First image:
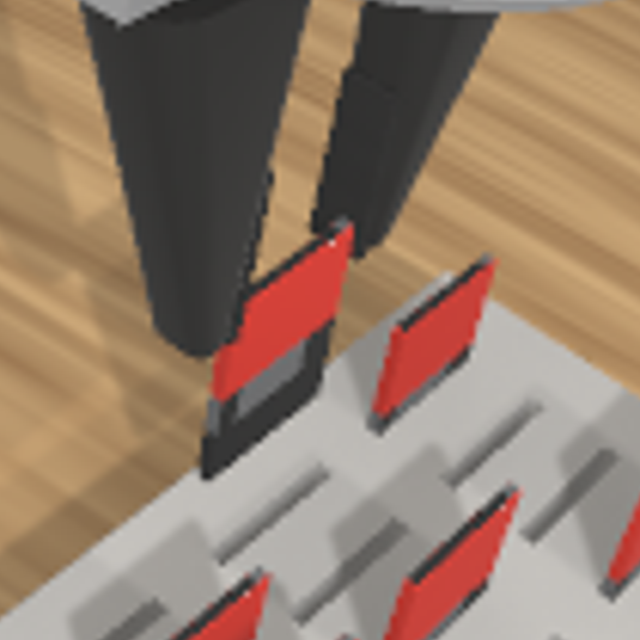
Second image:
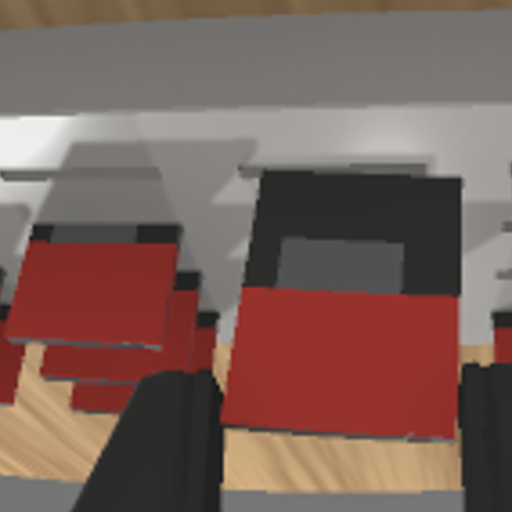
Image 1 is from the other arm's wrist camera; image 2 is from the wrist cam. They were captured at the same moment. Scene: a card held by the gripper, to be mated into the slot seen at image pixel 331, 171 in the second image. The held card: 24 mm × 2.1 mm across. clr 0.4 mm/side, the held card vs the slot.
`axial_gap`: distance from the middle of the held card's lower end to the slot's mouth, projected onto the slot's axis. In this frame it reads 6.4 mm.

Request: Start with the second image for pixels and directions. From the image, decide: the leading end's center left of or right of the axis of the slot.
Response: right
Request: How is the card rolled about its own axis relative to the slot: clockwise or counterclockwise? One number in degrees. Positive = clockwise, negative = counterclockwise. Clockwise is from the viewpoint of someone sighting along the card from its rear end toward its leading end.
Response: 1
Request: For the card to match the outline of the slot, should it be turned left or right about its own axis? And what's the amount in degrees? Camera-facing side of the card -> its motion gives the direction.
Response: 1 degree left
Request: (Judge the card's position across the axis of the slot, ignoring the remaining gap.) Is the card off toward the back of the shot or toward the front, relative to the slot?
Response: Toward the front
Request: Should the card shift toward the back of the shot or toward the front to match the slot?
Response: Toward the back
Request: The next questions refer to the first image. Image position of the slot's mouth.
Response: (271, 513)
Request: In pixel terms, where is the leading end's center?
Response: (259, 435)
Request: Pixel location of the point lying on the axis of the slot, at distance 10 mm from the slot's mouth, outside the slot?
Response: (284, 462)
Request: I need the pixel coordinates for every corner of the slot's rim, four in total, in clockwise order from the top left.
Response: (206, 554), (317, 462), (333, 474), (223, 566)
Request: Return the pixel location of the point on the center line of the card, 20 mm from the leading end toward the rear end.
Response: (278, 330)
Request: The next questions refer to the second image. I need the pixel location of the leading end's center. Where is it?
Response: (361, 177)
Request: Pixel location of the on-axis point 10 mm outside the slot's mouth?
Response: (328, 236)
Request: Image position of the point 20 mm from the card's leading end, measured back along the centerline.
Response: (347, 329)
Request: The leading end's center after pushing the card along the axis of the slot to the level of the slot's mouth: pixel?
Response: (363, 135)
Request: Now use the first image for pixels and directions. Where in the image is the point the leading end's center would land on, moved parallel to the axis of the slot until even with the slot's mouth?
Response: (251, 467)
